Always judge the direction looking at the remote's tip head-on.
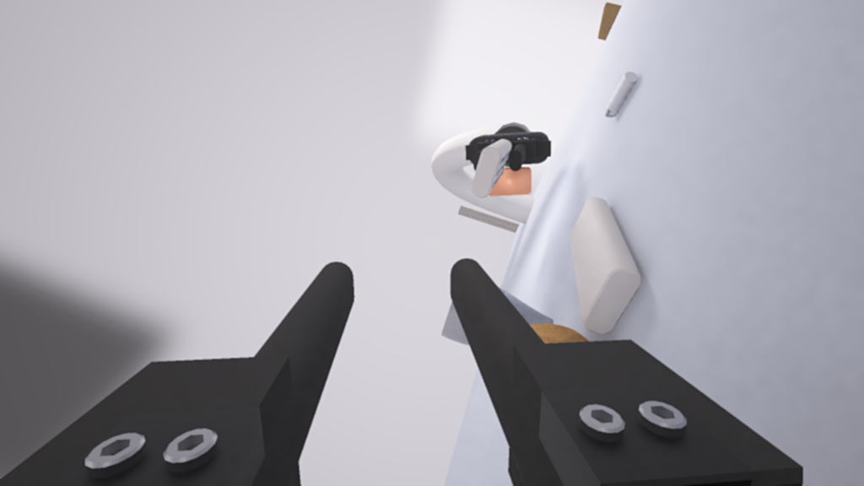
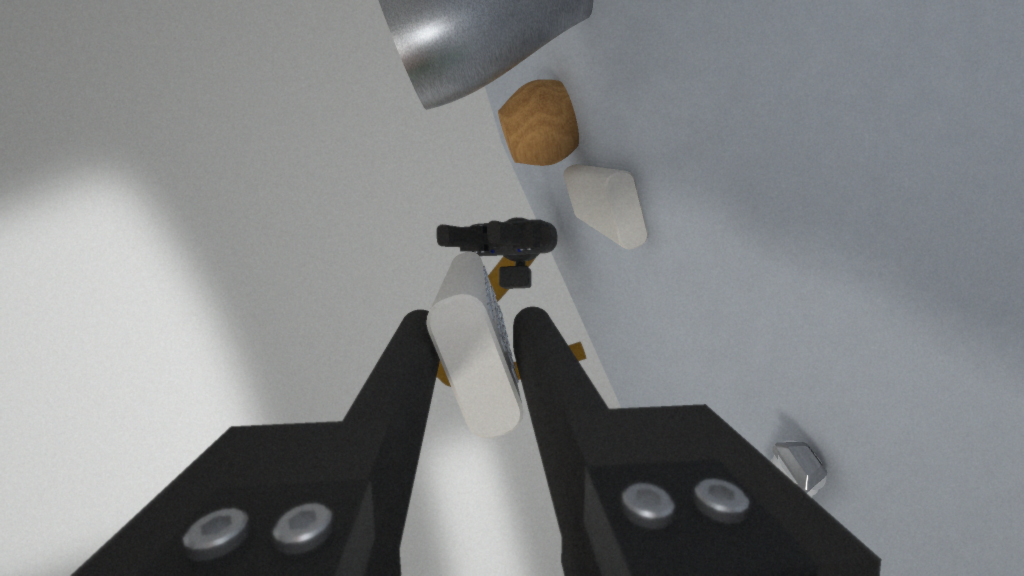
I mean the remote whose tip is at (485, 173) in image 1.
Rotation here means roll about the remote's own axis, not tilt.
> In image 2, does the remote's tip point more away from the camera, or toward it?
away

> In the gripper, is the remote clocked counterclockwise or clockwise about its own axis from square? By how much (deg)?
clockwise, 19.2 deg

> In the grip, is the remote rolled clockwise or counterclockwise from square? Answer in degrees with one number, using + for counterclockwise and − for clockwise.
-19.2
